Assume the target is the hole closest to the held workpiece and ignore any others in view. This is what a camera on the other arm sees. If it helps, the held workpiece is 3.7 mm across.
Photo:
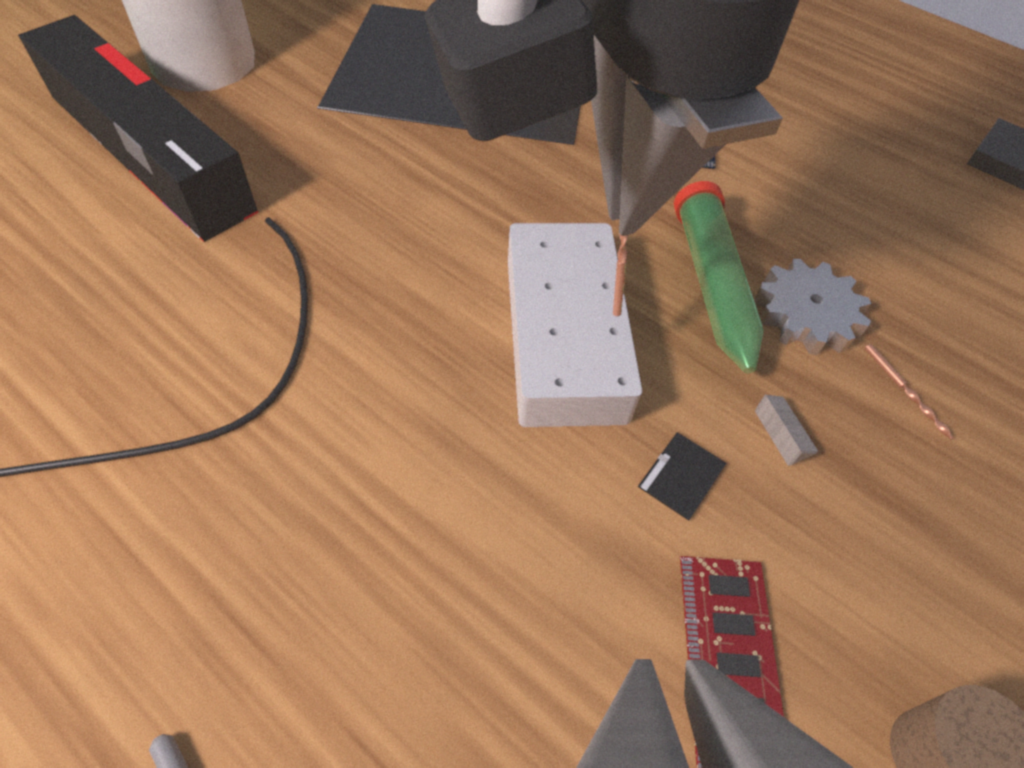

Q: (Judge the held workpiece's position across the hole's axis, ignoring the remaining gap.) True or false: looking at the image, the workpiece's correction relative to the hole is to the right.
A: True

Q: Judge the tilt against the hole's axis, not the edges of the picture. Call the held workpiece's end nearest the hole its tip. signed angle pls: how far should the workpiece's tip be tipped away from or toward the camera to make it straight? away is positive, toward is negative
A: +17°

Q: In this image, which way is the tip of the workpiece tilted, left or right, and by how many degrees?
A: Right, 9 degrees

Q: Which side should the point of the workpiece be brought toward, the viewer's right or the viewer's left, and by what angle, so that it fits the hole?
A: The viewer's left, 9°

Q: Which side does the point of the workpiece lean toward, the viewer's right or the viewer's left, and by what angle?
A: The viewer's right, 9°
